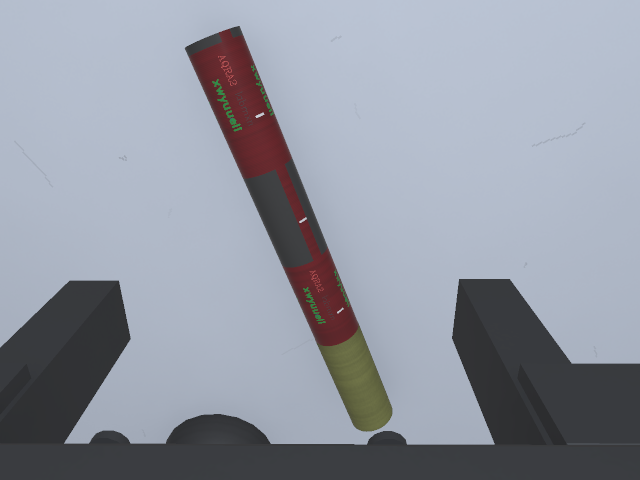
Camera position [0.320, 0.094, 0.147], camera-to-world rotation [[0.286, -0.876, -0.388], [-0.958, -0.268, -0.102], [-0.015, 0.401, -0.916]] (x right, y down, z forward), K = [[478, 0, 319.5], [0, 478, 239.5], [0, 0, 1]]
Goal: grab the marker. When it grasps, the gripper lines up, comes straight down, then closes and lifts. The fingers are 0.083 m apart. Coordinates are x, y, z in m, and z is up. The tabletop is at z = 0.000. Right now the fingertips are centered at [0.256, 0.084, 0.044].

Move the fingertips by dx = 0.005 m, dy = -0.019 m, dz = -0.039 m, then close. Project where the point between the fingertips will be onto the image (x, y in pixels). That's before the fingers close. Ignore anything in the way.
[358, 247]

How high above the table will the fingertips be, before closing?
0.005 m

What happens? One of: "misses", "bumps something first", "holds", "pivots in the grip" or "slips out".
holds

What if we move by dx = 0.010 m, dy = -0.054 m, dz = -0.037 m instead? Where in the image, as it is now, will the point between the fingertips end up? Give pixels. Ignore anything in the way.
[463, 264]

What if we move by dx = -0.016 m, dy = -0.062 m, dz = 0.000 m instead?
[488, 412]

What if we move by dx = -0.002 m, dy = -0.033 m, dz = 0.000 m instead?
[407, 347]
